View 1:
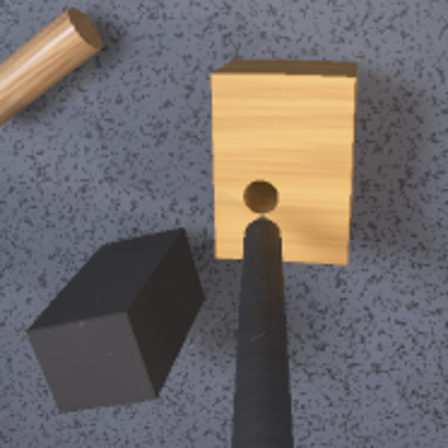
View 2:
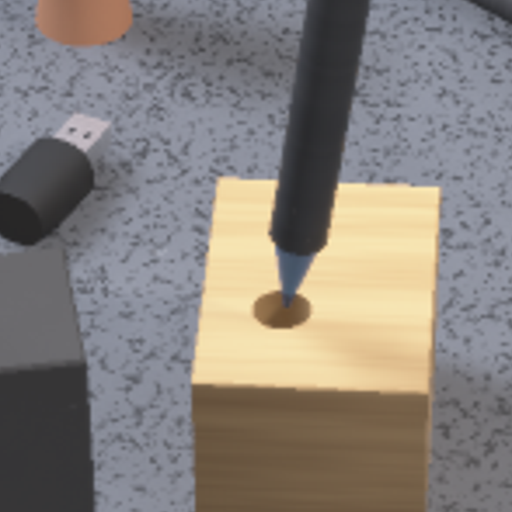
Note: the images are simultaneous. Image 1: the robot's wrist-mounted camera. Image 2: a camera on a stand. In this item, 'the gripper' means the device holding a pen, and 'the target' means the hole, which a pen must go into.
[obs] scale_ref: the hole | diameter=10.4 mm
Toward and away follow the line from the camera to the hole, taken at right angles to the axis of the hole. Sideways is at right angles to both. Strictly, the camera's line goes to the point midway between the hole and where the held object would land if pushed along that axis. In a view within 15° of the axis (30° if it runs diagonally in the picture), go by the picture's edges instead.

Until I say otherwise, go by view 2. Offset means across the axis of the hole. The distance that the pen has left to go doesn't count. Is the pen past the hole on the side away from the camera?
No

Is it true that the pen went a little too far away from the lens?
No

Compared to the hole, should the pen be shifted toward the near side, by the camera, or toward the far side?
Toward the far side, 4.6 mm.

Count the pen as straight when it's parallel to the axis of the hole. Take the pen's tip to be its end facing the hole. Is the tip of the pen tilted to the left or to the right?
The tip is tilted to the left.

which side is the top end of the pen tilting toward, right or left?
right
